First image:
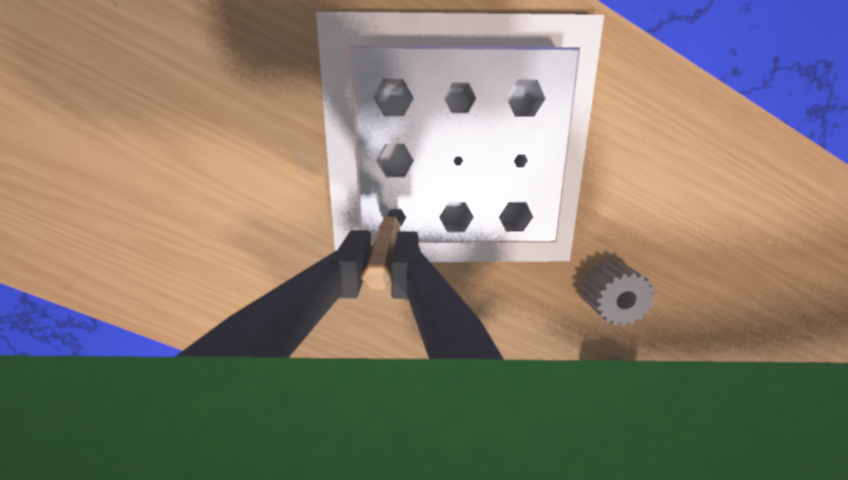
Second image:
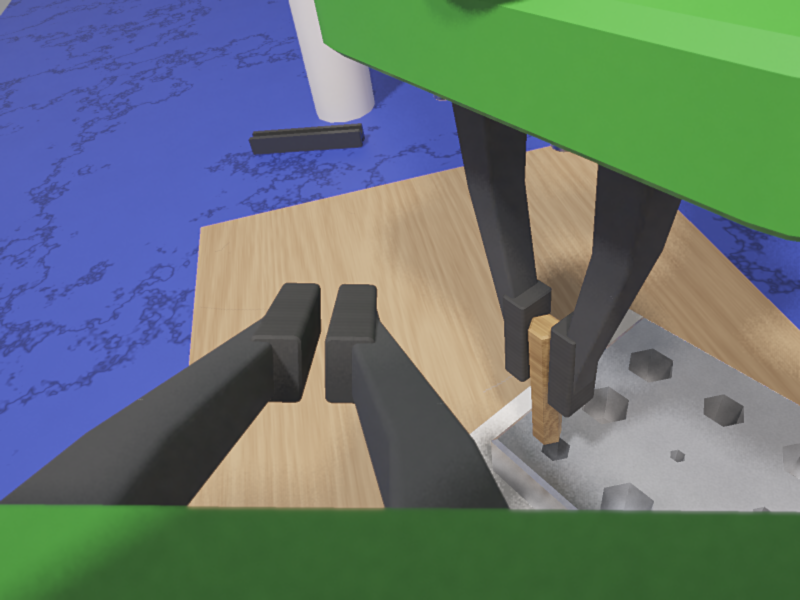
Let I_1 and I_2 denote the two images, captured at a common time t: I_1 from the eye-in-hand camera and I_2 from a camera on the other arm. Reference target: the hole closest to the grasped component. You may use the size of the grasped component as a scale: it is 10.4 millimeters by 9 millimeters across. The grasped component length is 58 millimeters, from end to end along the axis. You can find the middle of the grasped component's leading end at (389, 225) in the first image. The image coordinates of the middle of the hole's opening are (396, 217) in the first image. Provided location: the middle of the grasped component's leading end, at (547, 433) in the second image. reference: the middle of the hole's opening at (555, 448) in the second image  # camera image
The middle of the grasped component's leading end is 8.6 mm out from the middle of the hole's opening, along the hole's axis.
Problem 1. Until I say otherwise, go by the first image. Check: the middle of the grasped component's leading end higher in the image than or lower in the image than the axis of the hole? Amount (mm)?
1.9 mm lower
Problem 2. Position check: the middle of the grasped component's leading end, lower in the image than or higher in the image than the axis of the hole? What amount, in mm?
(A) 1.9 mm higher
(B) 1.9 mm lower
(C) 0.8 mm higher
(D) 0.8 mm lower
B
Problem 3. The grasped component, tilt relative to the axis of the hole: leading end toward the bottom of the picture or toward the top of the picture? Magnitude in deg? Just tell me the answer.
3° up
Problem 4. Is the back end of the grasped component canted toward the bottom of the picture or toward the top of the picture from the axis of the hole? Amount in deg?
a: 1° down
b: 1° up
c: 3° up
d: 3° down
d
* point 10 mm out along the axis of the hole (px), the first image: (395, 222)
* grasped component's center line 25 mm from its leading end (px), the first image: (385, 243)
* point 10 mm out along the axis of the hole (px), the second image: (556, 432)
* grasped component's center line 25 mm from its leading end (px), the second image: (546, 391)
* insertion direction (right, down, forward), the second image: [0.14, 0.72, 0.68]
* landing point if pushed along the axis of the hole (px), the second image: (546, 446)
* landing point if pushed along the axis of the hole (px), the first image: (391, 221)
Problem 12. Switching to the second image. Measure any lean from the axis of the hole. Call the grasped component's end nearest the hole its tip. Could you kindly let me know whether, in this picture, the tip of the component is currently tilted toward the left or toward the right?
The tip is tilted toward the right.
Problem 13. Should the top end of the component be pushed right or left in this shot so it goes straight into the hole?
Right.
